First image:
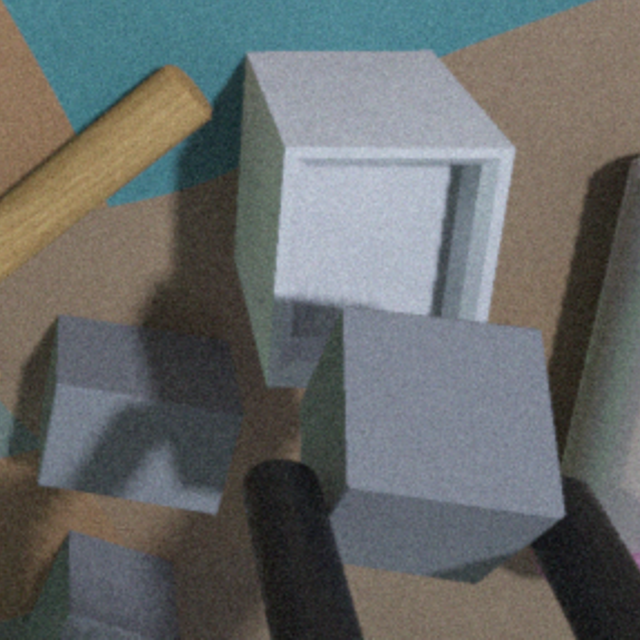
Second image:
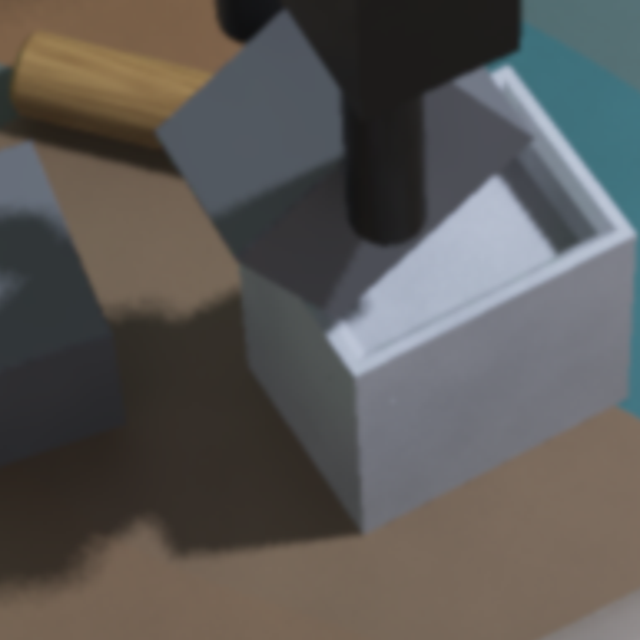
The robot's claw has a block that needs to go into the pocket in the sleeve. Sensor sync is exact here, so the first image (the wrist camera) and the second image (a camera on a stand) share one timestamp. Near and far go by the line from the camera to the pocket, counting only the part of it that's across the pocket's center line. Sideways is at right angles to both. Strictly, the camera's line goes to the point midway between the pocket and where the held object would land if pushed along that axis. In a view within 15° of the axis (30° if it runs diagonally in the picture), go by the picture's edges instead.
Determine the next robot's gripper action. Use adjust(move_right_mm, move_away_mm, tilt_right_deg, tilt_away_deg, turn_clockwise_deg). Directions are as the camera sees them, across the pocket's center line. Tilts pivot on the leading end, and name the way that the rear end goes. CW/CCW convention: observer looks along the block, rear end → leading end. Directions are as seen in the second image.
adjust(5.4, 3.1, 31, 11, -2)
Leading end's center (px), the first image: (408, 367)
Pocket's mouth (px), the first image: (383, 274)
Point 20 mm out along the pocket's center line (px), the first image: (416, 342)
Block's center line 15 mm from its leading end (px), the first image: (413, 461)
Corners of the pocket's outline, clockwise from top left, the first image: (308, 169), (486, 169), (454, 373), (290, 369)
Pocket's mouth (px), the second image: (433, 217)
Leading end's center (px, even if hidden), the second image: (394, 166)
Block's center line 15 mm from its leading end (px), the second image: (337, 130)
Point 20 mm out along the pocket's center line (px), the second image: (431, 138)
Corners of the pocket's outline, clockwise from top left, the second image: (268, 207), (500, 94), (599, 226), (364, 345)
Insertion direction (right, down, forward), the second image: [0.00, 0.51, 0.86]
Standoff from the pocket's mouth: 18 mm
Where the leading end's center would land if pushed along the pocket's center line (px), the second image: (397, 235)
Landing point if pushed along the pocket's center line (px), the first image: (380, 305)
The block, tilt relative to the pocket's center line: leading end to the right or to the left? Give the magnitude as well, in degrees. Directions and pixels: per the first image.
19 degrees right
